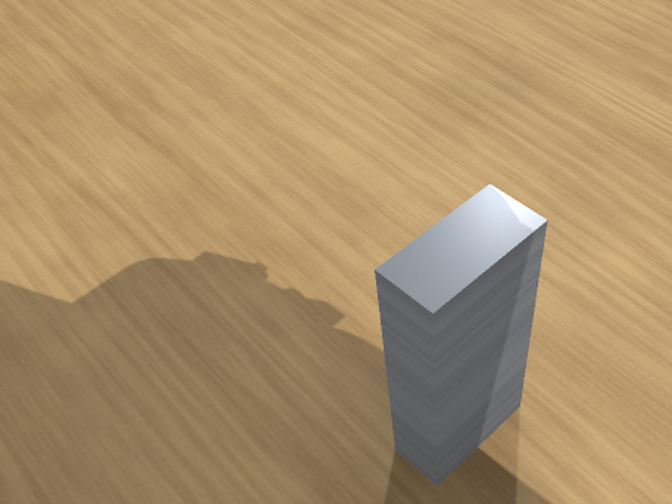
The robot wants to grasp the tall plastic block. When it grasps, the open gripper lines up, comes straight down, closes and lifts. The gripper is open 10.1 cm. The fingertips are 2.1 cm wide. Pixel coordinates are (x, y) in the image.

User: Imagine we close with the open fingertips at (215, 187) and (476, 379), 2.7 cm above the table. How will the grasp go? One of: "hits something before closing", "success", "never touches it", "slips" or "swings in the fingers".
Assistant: hits something before closing
